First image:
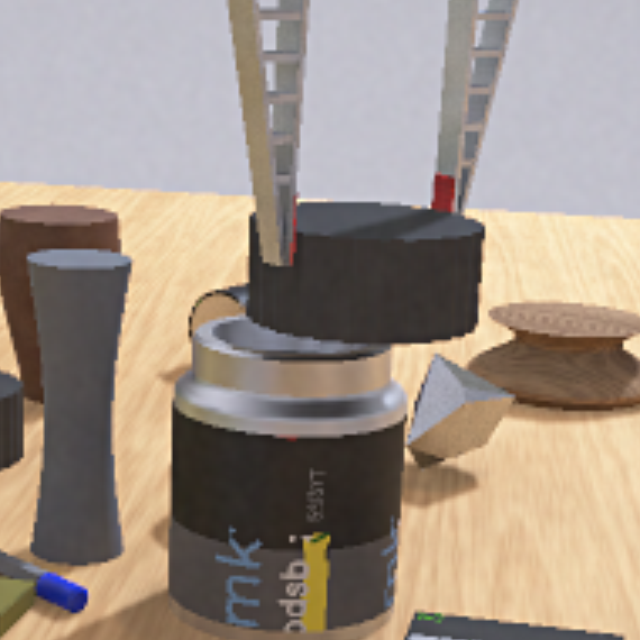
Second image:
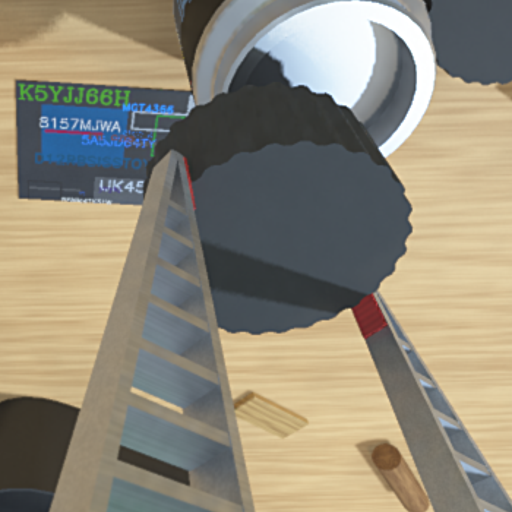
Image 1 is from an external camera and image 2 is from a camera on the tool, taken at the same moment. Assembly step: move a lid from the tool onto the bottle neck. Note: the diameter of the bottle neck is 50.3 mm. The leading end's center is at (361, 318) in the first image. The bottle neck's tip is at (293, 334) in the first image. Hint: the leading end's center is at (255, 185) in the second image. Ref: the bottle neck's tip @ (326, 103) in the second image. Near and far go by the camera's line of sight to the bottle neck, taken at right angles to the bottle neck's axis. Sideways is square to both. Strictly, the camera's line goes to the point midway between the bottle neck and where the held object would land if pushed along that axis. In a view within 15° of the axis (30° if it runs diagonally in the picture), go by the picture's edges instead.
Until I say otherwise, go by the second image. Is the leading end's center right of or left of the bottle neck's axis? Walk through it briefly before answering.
Leading end at (255, 185), bottle neck at (326, 103)
Gap along the axis ≈ 8.5 mm
Pushed straight on, it lands at (248, 166)
Its miss has a component of 96.6 px left
Scale that way ≈ 4.28 px/mm
Offset = 96.6 / 4.28 = 22.6 mm
Final answer: left
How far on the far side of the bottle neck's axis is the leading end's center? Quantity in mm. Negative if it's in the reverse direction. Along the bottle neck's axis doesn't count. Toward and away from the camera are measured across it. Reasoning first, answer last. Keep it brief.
The second image: leading end at (255, 185), bottle neck at (326, 103)
The first image: leading end at (361, 318), bottle neck at (293, 334)
Let g be the gap along the axis, d the offset away from the second image's camera, and s the offset to the right in the second image
s ≈ -22.6 mm
In the second image it looks 8.6 mm out along the axis: 0.56 g + 0.82 d + 0.11 s = 8.6
In the first image it looks 4.5 mm out along the axis: 0.98 g + 0.09 d + 0.2 s = 4.5
Solving: g = 8.5 mm, d = 7.7 mm
Final answer: 7.7
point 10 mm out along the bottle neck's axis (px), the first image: (295, 295)
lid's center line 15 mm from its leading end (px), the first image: (365, 256)
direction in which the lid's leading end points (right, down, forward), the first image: [-0.04, 0.95, 0.31]
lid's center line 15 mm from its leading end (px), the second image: (268, 225)
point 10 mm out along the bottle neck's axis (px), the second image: (339, 124)
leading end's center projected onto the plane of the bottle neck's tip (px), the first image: (359, 353)
